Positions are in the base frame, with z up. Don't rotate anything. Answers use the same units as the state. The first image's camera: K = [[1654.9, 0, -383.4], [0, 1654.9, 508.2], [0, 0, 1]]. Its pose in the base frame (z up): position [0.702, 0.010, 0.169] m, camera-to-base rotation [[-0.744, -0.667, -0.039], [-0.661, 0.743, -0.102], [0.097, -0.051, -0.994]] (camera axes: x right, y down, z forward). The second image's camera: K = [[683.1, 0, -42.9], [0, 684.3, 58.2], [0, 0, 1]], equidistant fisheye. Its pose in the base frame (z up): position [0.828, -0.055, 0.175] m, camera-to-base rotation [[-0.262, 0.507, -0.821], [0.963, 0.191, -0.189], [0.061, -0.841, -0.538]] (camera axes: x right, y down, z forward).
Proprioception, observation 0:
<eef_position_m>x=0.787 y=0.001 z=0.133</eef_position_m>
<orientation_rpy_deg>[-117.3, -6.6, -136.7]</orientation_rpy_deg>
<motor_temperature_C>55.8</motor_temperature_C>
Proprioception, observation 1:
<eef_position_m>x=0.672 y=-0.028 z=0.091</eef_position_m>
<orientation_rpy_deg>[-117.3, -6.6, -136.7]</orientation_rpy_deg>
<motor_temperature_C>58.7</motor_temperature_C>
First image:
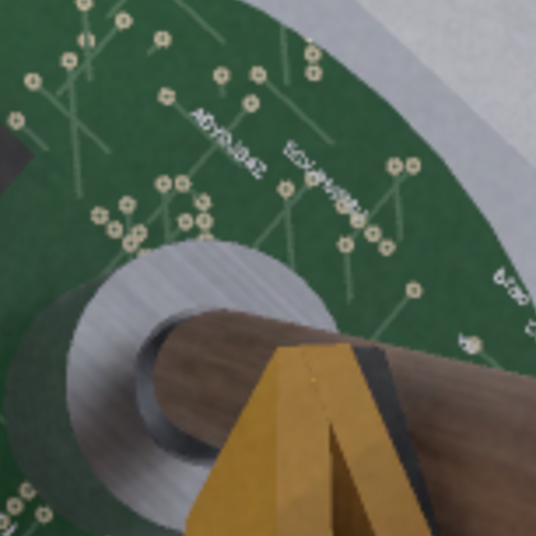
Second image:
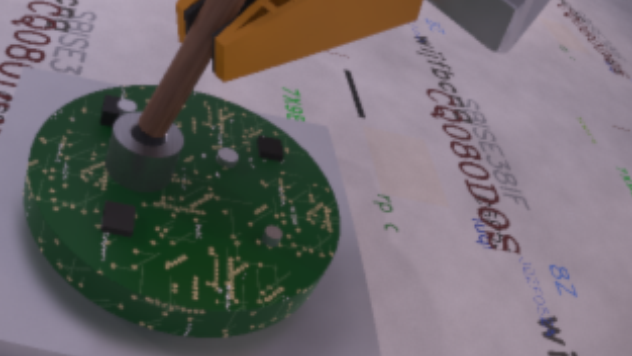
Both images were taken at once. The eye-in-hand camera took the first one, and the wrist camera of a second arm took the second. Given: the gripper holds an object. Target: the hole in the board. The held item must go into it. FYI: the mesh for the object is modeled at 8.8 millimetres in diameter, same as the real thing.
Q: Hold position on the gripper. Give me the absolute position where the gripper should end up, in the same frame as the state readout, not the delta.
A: x=0.672 y=-0.028 z=0.091
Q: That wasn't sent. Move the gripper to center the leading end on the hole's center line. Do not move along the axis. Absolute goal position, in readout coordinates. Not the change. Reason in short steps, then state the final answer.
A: Now at x=0.672 y=-0.028 z=0.091
Move by x=-0.001 y=0.000 z=0.000
x: 0.672 - 0.001 = 0.671
y: -0.028 + 0.000 = -0.028
z: 0.091 + 0.000 = 0.091
=> x=0.671 y=-0.028 z=0.091
